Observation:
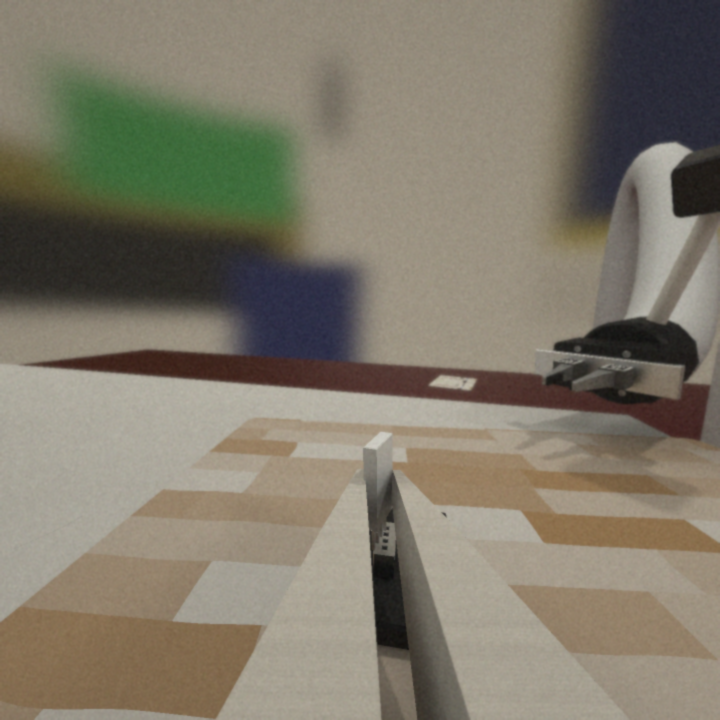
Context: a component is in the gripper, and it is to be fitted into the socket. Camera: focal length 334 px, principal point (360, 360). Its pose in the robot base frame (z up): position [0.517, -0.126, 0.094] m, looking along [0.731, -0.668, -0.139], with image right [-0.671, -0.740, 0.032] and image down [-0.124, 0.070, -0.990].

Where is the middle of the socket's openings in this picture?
(385, 537)
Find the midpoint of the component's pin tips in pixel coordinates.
(379, 539)
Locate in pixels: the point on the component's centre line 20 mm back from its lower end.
(378, 483)
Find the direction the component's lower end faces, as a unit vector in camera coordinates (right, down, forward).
[0.01, 0.99, 0.13]
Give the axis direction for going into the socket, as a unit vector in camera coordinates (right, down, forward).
[-0.03, 0.99, 0.14]
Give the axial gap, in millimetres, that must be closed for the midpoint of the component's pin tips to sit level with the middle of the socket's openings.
2.3 mm
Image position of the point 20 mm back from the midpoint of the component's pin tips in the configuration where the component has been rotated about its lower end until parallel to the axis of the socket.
(381, 483)
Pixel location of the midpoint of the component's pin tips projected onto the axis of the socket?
(385, 531)
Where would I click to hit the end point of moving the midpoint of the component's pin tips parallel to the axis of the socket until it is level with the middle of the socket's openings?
(379, 545)
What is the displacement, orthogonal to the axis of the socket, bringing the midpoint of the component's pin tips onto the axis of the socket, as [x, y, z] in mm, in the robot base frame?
[1.3, -4.6, 0.0]
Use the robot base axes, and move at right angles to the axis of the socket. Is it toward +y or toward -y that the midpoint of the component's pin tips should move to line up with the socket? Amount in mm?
4.6 mm -y
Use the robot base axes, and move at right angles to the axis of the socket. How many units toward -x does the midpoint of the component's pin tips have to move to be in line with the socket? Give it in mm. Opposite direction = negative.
-1.3
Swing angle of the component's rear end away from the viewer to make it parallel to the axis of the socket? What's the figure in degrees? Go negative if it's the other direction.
0
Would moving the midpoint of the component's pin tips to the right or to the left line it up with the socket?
Right
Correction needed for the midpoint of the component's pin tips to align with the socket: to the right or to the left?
Right
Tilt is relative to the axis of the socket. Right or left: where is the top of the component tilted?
left
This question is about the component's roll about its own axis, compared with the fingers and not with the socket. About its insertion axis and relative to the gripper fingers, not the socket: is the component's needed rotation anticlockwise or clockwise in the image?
anticlockwise
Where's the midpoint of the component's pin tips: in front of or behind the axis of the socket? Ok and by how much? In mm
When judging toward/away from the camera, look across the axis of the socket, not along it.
4.3 mm in front
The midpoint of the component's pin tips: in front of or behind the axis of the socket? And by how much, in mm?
4.3 mm in front
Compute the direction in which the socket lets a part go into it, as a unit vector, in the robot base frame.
[0.00, 0.00, -1.00]
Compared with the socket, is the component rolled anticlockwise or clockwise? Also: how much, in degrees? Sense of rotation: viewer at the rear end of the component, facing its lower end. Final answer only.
16 degrees clockwise
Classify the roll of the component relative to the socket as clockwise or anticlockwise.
Clockwise
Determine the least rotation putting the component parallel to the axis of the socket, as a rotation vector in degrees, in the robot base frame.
[2, -2, 0]
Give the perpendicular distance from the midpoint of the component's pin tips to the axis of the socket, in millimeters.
4.8
